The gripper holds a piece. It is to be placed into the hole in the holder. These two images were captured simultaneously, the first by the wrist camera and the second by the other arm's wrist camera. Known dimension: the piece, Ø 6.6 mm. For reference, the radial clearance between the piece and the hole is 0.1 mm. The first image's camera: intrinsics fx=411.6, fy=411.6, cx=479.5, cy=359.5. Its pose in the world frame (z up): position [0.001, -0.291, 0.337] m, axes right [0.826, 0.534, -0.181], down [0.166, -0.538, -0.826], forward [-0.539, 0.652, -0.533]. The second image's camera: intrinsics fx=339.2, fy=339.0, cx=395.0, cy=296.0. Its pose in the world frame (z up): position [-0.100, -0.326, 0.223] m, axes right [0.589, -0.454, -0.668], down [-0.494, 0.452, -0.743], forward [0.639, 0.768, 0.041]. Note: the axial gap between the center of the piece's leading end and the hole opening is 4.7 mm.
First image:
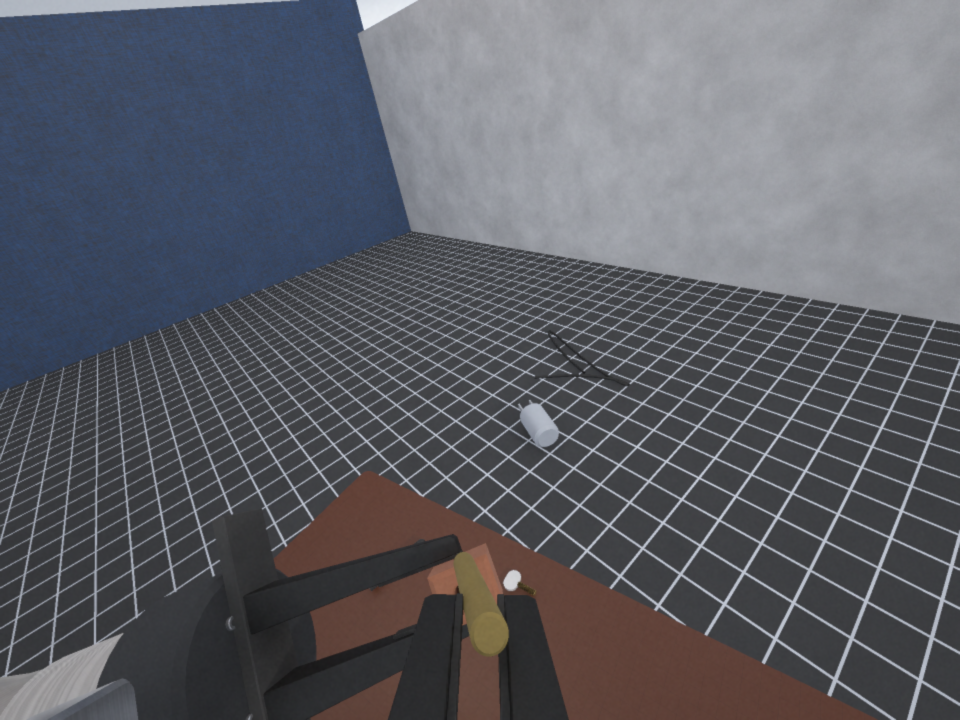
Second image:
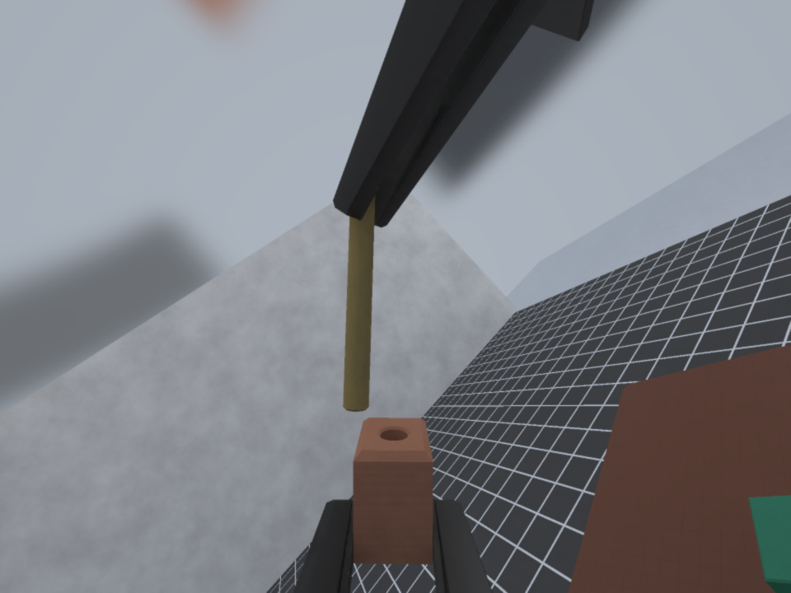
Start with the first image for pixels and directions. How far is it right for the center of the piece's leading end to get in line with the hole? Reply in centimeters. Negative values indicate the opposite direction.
+0.02

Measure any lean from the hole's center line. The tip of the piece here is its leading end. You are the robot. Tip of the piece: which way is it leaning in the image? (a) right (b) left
b

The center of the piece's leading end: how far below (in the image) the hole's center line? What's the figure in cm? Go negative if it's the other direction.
-1.03

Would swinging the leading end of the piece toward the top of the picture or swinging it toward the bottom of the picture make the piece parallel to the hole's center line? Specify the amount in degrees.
Up, 1.1 degrees

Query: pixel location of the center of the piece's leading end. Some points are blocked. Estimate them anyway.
(463, 562)

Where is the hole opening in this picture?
(464, 594)

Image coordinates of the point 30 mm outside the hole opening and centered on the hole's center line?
(459, 626)

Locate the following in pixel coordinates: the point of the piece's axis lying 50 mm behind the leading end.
(479, 606)

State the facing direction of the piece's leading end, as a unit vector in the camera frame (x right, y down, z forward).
[-0.10, 0.29, 0.95]

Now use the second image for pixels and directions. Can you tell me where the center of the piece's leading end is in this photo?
(355, 408)

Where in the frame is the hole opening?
(393, 433)

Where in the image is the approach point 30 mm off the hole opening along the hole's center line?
(394, 311)

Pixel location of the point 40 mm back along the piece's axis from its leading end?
(360, 254)

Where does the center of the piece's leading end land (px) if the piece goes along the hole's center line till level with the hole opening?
(355, 426)

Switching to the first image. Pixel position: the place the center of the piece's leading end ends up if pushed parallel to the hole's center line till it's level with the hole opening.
(464, 559)

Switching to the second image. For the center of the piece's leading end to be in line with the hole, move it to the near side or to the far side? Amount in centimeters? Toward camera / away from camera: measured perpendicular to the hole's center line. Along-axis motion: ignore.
Near side, 0.41 cm

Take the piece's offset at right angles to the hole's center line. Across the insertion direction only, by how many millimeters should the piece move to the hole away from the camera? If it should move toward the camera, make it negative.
-4.1 mm
